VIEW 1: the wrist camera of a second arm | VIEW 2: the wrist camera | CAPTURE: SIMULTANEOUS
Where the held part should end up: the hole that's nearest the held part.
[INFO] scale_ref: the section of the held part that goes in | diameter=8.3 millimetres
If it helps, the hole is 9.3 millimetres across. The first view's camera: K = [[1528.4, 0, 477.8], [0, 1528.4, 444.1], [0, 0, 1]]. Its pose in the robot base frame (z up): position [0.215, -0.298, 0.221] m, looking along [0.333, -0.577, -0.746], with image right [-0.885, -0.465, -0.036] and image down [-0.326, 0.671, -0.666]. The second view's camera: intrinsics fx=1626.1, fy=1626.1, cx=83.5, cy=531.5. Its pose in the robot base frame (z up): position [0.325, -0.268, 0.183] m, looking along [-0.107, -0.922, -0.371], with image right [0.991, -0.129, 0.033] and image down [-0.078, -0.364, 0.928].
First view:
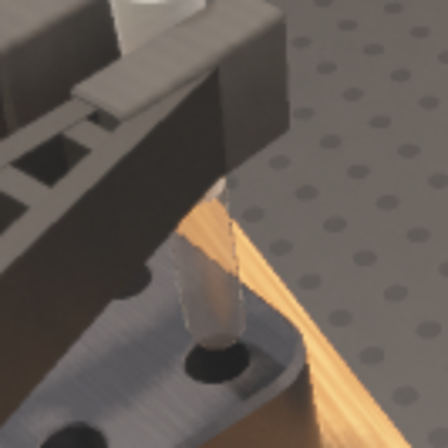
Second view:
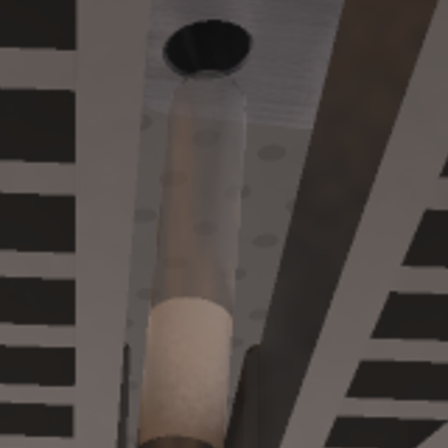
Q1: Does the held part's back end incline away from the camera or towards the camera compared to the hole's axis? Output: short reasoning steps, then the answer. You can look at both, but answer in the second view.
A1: Tip at (210, 81)
30 mm back along its center line: (191, 311)
If it were straight, that would be at (228, 324)
The difference has a component of 12.9 px towards the camera
At about 4.83 px/mm, that's 12.9 / 4.83 = 2.7 mm
Its back end leans asin(2.7 / 30) = 5° that way, so its tip points away from the camera
So: Towards
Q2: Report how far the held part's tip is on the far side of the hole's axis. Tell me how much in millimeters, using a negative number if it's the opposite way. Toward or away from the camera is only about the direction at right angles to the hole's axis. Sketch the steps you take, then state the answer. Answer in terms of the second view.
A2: The second view: tip at (210, 81), hole at (208, 50)
The first view: tip at (218, 337), hole at (216, 358)
Let g be the gap along the axis, d the offset away from the second view's camera, and s the offset to the right in the second view
s ≈ 0.0 mm
In the second view it looks 3.2 mm out along the axis: 0.79 g + 0.61 d = 3.2
In the first view it looks 1.0 mm across the axis (right is positive): 0.69 d - 0.72 s = 1.0
Solving: g = 2.9 mm, d = 1.4 mm
So: +1.4
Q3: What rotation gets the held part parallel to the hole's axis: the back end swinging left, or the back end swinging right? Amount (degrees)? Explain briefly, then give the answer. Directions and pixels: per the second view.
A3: Tip at (210, 81)
30 mm back along its center line: (191, 311)
If it were straight, that would be at (228, 324)
The difference has a component of 36.2 px left
At about 9.92 px/mm, that's 36.2 / 9.92 = 3.6 mm
Its back end leans asin(3.6 / 30) = 7° that way, so its tip points right
So: Right, 7 degrees
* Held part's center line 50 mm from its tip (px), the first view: (169, 64)
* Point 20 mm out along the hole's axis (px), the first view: (191, 250)
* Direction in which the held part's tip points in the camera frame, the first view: [-0.03, 0.56, 0.83]
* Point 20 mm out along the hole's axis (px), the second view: (220, 208)
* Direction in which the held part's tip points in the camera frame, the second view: [0.10, -0.89, 0.44]
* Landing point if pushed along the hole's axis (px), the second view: (208, 58)
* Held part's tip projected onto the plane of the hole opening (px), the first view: (222, 352)
